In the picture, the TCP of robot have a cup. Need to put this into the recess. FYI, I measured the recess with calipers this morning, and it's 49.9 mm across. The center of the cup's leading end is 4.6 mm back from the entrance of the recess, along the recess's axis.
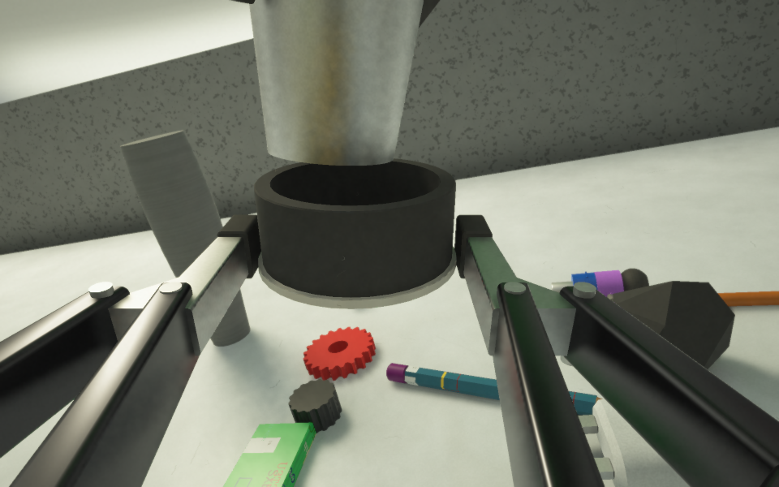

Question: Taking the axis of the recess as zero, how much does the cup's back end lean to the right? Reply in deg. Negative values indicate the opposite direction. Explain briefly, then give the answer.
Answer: Leading end at [331, 154]
30 mm back along its center line: [335, 51]
If it were straight, that would be at [326, 51]
The difference has a component of 8.5 px to the right
At about 3.44 px/mm, that's 8.5 / 3.44 = 2.5 mm
Its back end leans asin(2.5 / 30) = 5° that way, so its leading end points to the left
Answer: 5
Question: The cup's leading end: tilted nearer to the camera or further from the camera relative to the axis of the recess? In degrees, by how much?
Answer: 3 degrees nearer
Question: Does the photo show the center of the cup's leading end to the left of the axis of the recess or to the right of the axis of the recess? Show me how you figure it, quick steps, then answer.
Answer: Leading end at [331, 154], recess at [356, 178]
Gap along the axis ≈ 4.6 mm
Pushed straight in, it lands at [332, 168]
Its miss has a component of 23.2 px to the left
Scale that way ≈ 3.25 px/mm
Offset = 23.2 / 3.25 = 7.1 mm
Answer: left
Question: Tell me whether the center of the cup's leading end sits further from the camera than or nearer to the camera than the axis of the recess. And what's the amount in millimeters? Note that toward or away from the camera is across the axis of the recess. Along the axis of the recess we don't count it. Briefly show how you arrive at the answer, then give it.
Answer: Leading end at [331, 154], recess at [356, 178]
Gap along the axis ≈ 4.6 mm
Pushed straight in, it lands at [332, 168]
Its miss has a component of 11.0 px further from the camera
Scale that way ≈ 0.83 px/mm
Offset = 11.0 / 0.83 = 13.3 mm
Answer: 13.3 mm further
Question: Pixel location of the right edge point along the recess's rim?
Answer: [438, 176]
